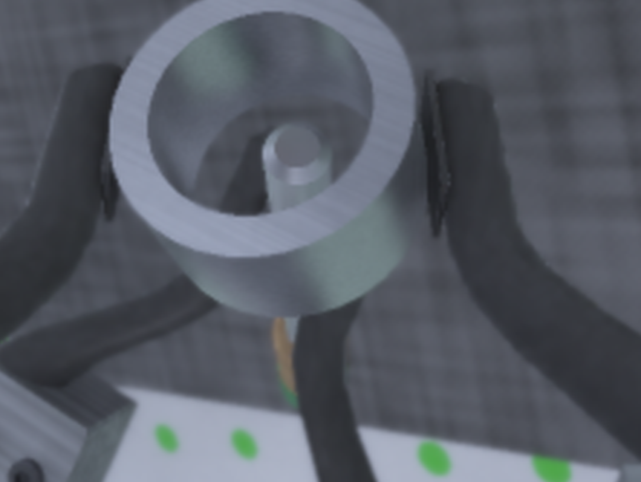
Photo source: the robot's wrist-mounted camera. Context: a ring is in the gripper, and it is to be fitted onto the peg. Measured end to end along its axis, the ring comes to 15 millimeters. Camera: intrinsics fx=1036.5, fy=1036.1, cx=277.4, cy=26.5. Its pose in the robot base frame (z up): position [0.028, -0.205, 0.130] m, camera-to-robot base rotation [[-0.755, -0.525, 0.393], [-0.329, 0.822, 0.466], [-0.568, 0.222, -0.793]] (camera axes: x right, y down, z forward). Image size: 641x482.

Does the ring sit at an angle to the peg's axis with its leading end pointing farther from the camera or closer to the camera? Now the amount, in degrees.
1 degree closer
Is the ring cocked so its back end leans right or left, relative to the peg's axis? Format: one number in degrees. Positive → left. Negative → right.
9
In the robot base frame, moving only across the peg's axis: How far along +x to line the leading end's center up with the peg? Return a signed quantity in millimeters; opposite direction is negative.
3.6
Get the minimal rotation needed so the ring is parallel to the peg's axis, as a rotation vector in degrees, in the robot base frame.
[6, -4, -6]
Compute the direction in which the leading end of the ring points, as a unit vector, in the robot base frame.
[-0.12, 0.76, -0.64]
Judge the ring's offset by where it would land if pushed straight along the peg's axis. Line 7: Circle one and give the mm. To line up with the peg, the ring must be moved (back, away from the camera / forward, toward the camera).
Back, away from the camera, 5.9 mm
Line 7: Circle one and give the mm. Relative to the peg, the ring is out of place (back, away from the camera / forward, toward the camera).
Forward, toward the camera, 5.9 mm
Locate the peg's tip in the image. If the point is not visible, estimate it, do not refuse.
[297, 147]
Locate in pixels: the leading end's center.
[292, 183]
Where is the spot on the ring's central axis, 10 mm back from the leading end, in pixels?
[270, 134]
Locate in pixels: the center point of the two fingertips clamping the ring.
[279, 88]
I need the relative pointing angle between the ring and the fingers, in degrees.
71
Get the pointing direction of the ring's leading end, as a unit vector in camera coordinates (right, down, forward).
[0.20, 0.55, 0.81]
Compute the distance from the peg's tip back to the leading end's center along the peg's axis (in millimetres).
4.3
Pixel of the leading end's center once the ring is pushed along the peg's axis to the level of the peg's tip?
[293, 202]
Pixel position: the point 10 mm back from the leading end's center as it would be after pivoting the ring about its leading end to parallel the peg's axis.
[287, 133]
